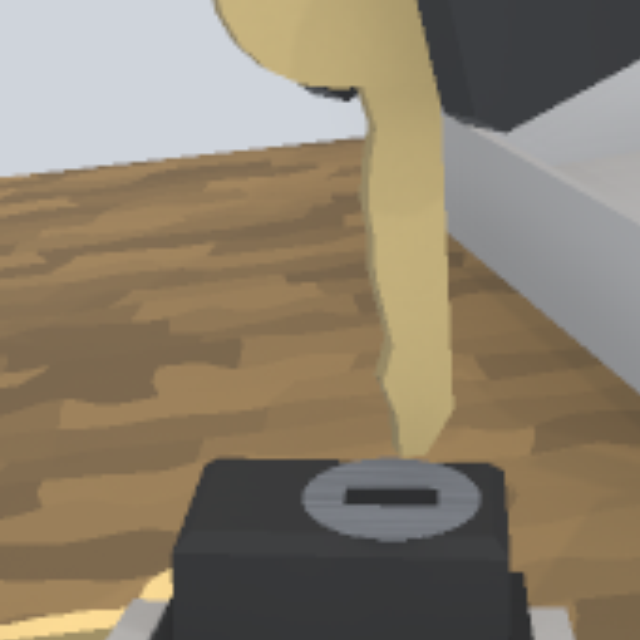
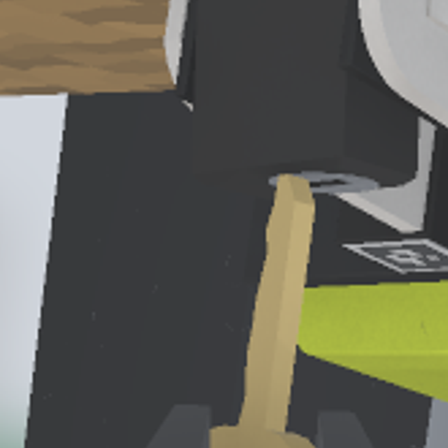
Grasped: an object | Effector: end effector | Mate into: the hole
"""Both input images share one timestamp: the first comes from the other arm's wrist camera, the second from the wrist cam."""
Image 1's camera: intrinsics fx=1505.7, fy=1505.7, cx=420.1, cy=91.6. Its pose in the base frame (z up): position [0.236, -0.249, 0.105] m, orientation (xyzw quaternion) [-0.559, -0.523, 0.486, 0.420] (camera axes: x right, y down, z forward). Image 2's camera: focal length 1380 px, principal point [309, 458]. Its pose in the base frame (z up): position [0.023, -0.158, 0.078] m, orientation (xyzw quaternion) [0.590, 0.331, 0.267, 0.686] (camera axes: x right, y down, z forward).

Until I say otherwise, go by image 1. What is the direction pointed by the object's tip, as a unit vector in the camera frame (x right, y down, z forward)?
[0.04, 0.99, 0.11]
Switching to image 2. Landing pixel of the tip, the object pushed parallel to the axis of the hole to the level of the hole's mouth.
[293, 172]
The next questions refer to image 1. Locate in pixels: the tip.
[409, 450]
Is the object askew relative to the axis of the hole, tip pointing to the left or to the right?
right
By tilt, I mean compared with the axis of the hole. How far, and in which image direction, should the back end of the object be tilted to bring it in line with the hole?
3° to the right
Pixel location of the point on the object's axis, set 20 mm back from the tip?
[397, 177]
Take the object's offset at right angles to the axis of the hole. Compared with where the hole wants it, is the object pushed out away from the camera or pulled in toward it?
Pushed out
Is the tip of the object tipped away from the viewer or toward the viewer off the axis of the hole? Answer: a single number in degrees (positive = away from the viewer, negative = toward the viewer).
-5
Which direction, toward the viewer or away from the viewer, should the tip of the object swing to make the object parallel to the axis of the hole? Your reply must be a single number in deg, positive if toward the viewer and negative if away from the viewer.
-5
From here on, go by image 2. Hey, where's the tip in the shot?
[293, 177]
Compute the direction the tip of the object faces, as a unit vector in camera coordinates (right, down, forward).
[0.13, -0.99, 0.00]
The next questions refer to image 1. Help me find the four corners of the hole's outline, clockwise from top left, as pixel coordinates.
[346, 486], [439, 488], [438, 507], [343, 505]
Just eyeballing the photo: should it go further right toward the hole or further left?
It should go further left.
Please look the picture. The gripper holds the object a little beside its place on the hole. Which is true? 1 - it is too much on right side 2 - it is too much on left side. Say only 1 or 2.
1
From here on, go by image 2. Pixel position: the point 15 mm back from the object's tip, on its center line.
[274, 318]
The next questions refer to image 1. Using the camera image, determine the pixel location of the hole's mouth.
[391, 496]
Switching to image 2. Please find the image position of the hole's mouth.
[323, 183]
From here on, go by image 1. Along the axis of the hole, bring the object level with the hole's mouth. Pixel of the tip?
[409, 457]
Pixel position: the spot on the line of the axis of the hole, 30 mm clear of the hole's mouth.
[395, 64]
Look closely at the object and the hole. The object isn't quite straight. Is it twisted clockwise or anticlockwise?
anticlockwise
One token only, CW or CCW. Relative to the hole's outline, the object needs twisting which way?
CW
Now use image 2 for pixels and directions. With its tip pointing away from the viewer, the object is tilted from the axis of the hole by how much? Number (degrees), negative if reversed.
1
